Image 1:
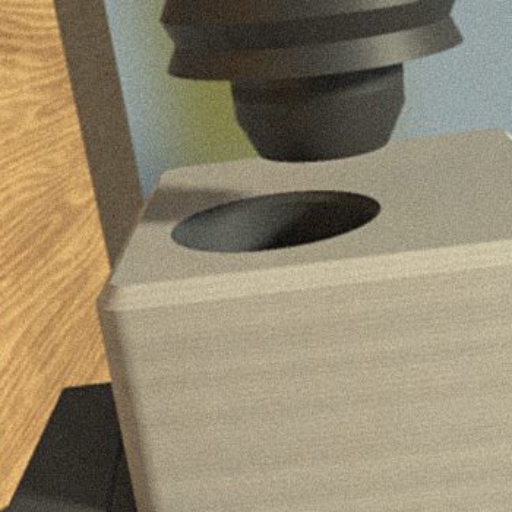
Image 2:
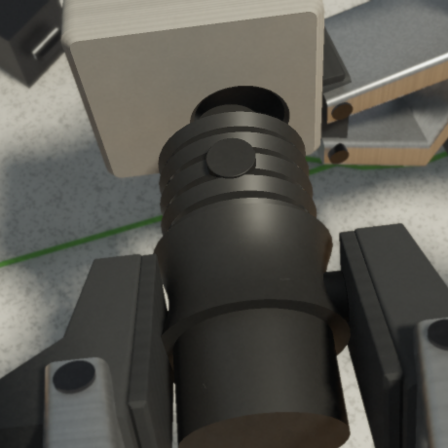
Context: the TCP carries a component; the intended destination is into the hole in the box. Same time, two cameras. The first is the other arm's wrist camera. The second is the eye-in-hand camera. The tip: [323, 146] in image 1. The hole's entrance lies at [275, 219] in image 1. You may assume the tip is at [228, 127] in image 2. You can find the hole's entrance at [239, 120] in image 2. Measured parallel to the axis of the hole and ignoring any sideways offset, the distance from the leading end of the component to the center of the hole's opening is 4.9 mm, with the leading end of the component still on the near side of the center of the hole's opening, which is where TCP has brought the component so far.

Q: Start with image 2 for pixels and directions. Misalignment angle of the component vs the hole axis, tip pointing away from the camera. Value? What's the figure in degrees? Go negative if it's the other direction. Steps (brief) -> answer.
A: Tip at [228, 127]
50 mm back along its center line: [262, 425]
If it were straight, that would be at [262, 428]
The difference has a component of 2.4 px towards the camera
At about 2.54 px/mm, that's 2.4 / 2.54 = 0.9 mm
Its tail end leans asin(0.9 / 50) = 1° that way, so its tip points away from the camera
Answer: 1

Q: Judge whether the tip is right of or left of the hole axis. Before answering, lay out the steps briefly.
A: Tip at [228, 127], hole at [239, 120]
Gap along the axis ≈ 4.9 mm
Pushed straight in, it lands at [225, 104]
Its miss has a component of 12.4 px left
Scale that way ≈ 5.95 px/mm
Offset = 12.4 / 5.95 = 2.1 mm
Answer: left

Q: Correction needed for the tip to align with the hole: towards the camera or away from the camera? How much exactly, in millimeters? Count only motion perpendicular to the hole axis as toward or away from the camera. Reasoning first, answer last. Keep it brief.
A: Image 2: tip at [228, 127], hole at [239, 120]
Image 1: tip at [323, 146], hole at [275, 219]
Let g be the gap along the axis, d the offset away from image 2's camera, and s the offset to the right in image 2
s ≈ -2.1 mm
In image 2 it looks 0.7 mm out along the axis: 0.76 g + 0.65 d + 0.01 s = 0.7
In image 1 it looks 4.6 mm across the axis (right is positive): -1.0 d - 0.06 s = 4.6
Solving: g = 4.8 mm, d = -4.5 mm
Answer: away, 4.5 mm
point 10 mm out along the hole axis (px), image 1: [258, 94]
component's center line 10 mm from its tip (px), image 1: [310, 19]
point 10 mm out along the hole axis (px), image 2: [245, 167]
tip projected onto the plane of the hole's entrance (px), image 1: [330, 205]
